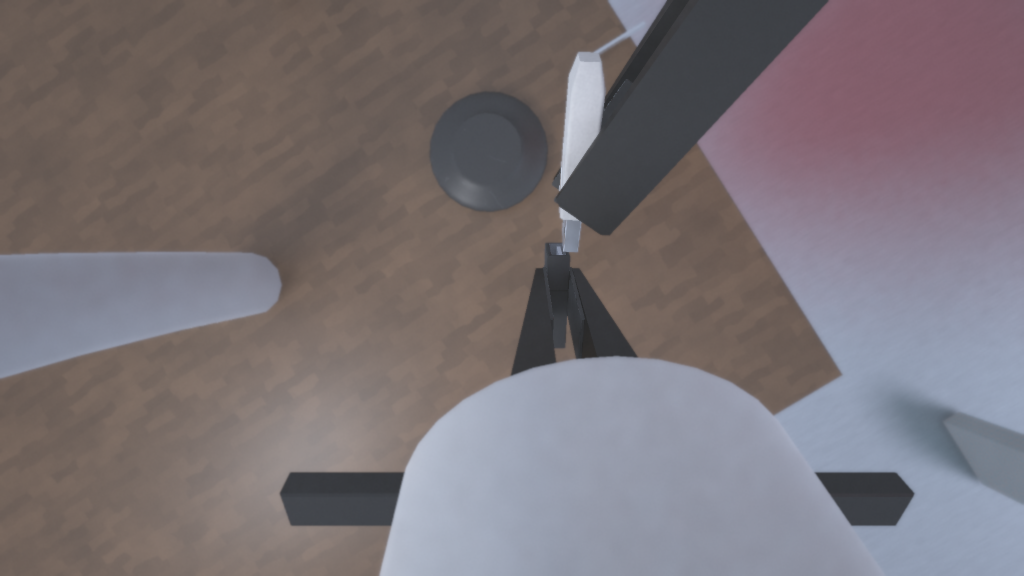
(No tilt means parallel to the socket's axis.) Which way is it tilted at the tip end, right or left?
left
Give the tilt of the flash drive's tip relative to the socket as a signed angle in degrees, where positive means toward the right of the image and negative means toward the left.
-2°
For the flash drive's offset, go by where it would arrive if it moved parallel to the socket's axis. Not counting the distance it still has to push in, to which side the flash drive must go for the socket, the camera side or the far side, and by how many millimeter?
To the far side, 21.3 mm.
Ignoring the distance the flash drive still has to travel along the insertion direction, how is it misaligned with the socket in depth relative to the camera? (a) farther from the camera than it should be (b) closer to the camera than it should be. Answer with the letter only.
b
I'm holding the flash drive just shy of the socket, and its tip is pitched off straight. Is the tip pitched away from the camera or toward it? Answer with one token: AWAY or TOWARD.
AWAY
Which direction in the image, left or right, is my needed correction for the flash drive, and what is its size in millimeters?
Left, 4.0 mm
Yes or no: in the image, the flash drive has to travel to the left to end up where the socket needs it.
Yes
